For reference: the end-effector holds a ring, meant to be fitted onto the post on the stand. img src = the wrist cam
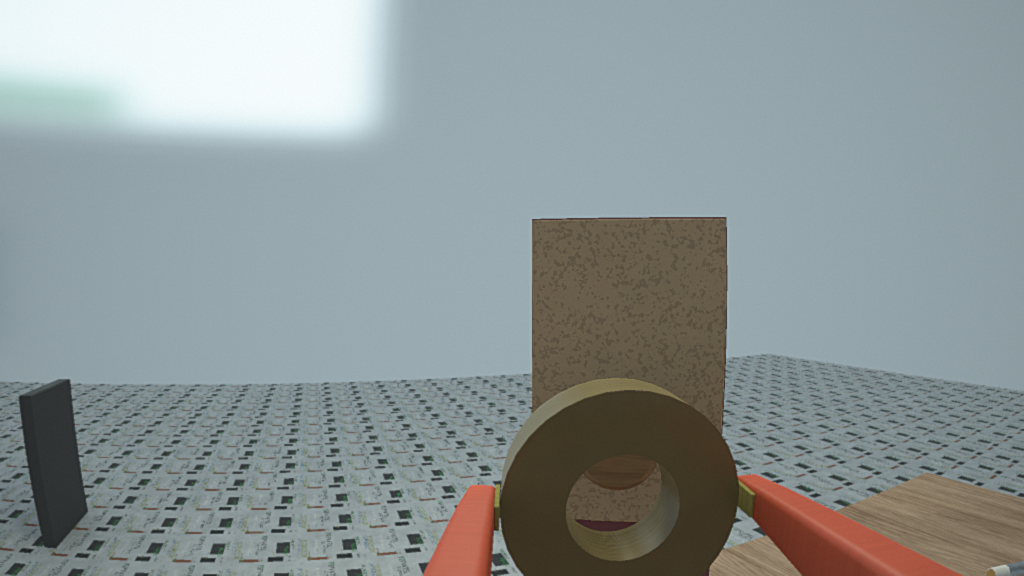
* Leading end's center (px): (611, 485)
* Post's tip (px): (617, 453)
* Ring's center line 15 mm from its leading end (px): (622, 507)
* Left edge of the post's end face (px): (582, 447)
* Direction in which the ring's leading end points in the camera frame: [0.00, 0.00, 1.00]
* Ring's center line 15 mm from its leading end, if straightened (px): (606, 508)
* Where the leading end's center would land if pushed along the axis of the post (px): (616, 453)
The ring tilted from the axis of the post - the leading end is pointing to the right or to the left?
Left
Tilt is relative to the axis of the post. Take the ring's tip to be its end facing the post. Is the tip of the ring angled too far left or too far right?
Too far left
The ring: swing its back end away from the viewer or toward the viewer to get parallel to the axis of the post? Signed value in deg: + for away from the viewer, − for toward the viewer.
+3
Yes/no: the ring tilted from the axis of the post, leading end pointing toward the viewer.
No
